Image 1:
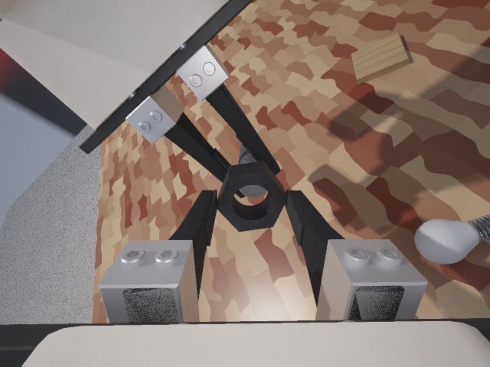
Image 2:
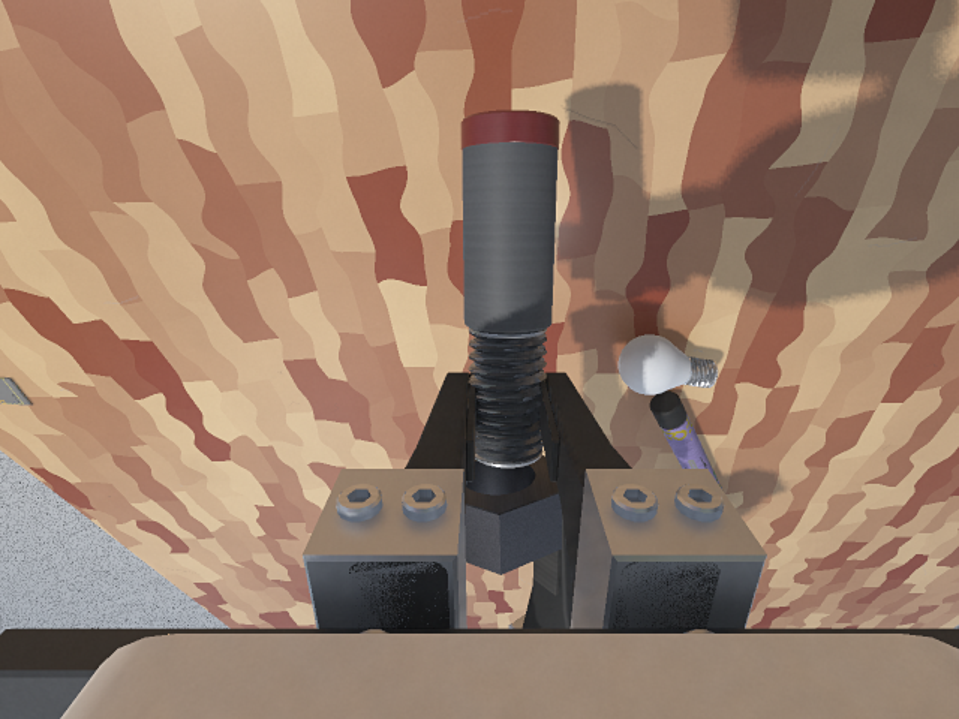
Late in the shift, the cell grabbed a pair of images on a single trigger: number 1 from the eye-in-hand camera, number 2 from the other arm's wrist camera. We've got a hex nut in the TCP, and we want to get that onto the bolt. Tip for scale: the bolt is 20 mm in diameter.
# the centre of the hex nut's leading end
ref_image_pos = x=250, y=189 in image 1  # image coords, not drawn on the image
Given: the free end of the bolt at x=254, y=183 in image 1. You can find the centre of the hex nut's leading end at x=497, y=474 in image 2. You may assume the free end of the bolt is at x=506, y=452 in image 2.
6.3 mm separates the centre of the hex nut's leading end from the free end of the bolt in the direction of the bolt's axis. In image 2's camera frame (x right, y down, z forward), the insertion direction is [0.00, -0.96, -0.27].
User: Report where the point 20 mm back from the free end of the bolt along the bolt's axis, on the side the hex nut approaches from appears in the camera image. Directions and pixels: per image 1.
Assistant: x=254, y=198
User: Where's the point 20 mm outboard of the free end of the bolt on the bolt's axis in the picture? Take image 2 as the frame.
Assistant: x=505, y=518
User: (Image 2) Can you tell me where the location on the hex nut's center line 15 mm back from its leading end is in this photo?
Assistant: x=498, y=523
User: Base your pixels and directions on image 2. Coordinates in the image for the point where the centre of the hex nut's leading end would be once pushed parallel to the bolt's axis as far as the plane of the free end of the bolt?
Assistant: x=497, y=453
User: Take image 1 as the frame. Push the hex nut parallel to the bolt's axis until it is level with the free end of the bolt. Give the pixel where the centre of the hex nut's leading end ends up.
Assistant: x=250, y=185
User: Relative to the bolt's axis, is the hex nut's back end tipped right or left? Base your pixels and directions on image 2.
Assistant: right
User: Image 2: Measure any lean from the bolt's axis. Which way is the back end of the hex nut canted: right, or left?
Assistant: It's canted right.
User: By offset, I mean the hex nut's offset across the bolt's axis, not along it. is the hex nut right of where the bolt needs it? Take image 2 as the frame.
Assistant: no
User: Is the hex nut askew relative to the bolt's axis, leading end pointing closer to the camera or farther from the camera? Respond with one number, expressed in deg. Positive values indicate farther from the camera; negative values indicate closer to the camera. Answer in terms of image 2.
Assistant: -1.4
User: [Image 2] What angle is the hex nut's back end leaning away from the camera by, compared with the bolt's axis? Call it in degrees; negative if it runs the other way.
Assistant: 1.4
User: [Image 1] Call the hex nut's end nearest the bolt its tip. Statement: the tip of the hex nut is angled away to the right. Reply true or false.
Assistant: false
